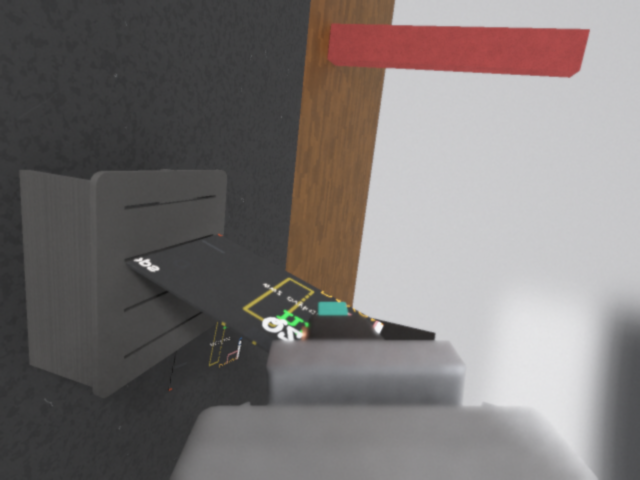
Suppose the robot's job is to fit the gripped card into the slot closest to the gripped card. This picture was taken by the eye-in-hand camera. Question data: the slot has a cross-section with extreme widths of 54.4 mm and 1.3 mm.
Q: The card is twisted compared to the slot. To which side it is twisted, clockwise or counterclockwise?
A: Counterclockwise
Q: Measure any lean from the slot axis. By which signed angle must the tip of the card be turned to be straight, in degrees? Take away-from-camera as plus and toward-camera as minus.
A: +3°
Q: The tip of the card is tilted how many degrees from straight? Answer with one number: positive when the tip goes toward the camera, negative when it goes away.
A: +3°
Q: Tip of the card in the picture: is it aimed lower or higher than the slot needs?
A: higher
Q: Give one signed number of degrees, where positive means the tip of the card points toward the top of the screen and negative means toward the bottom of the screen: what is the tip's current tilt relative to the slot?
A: 16
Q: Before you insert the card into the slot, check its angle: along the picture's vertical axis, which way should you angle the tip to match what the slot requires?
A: Down
